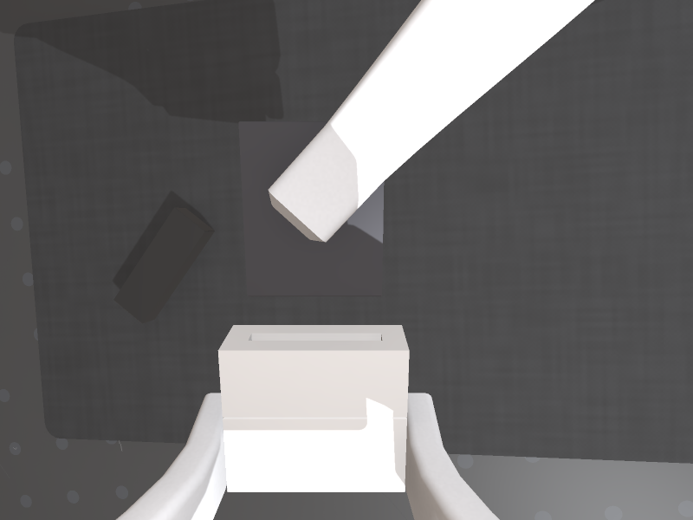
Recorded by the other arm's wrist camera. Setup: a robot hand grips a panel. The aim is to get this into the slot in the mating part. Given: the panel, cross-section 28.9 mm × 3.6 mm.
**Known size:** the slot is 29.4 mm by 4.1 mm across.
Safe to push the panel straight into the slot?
Yes. It's lined up and straight, so guide it straight in.

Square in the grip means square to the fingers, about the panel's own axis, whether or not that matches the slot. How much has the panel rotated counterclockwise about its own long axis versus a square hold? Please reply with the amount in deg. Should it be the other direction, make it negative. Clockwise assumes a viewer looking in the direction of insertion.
0

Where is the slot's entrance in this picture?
[315, 336]

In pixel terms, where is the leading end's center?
[315, 294]

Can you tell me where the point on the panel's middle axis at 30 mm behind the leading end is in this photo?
[312, 153]

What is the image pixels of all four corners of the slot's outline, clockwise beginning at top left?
[251, 333], [381, 333], [382, 340], [248, 340]

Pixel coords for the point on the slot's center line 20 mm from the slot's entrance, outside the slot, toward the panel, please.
[314, 249]

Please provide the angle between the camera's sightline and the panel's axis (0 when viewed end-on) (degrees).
72°

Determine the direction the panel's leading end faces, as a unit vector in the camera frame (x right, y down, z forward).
[0.00, 0.97, 0.24]

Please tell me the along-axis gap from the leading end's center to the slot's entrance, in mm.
10 mm

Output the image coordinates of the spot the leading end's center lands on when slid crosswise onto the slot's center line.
[315, 294]

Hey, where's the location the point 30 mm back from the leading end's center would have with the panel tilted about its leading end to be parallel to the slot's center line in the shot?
[312, 153]

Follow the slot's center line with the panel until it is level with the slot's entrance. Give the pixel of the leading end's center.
[315, 336]
